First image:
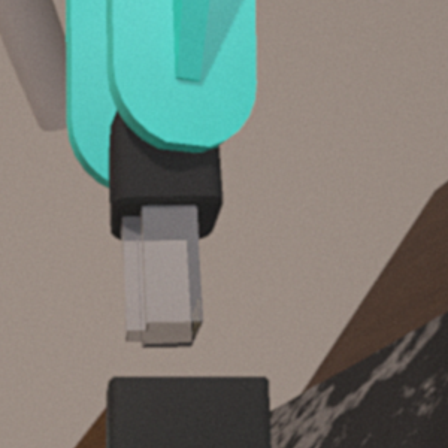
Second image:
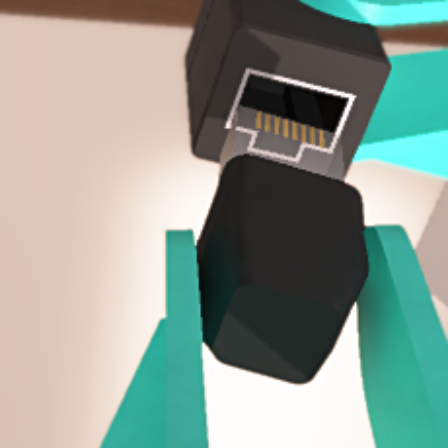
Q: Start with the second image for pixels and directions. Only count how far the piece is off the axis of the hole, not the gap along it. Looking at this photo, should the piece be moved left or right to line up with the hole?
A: It should be moved right.
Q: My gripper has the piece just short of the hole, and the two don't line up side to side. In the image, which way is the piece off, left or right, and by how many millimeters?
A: Left, 1.8 mm
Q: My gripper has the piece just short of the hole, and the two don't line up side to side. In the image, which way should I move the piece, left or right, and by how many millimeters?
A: Right, 1.8 mm
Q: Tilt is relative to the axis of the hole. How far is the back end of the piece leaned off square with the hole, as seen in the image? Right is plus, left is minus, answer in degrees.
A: -6°
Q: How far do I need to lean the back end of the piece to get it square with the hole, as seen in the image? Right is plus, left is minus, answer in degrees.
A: 6°
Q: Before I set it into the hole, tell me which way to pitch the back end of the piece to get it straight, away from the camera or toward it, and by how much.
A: Away from the camera by 2°
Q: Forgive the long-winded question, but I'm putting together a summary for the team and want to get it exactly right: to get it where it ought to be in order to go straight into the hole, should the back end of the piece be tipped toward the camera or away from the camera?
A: Away
